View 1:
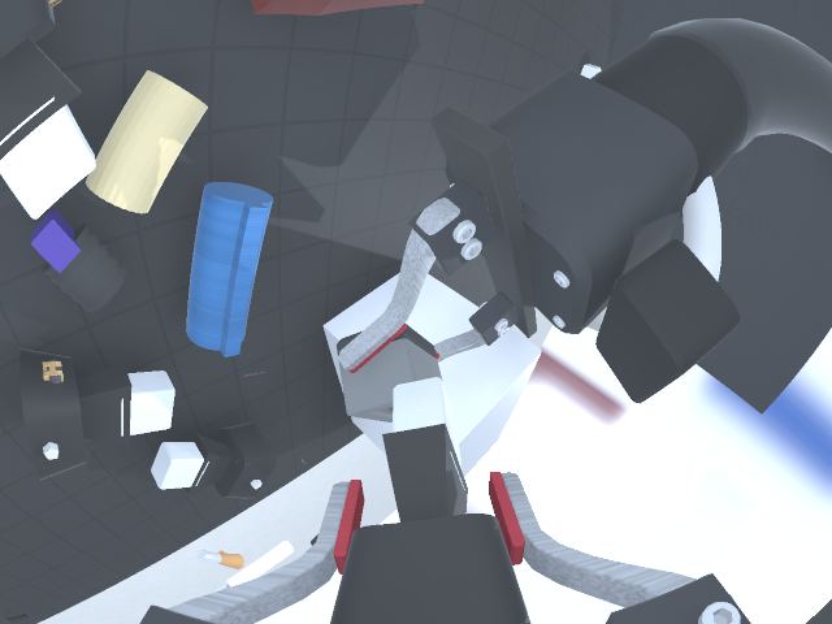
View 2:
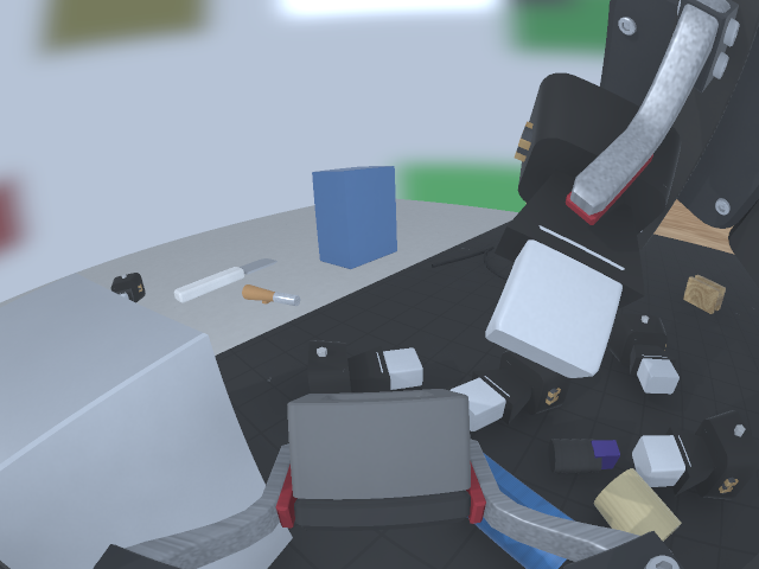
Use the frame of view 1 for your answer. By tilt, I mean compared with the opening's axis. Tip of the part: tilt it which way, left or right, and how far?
8° to the left

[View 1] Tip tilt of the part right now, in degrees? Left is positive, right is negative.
-8°

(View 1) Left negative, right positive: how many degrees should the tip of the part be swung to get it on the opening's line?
-8°

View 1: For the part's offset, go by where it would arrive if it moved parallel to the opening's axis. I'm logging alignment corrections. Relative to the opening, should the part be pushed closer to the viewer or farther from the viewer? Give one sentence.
It should be pushed farther from the viewer.

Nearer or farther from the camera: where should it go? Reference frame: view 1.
farther

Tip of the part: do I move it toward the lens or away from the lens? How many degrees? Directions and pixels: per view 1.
Toward the lens, 29°

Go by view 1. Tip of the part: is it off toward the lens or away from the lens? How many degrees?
Away from the lens, 29°

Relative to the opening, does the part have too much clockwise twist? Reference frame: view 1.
Yes.

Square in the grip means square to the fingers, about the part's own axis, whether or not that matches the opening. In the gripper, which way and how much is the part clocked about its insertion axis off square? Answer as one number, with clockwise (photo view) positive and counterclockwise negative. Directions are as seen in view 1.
-12°

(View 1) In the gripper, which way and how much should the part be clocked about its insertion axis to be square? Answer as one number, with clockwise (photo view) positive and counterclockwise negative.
12°

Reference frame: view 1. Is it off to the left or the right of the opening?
right

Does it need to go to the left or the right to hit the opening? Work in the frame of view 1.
left
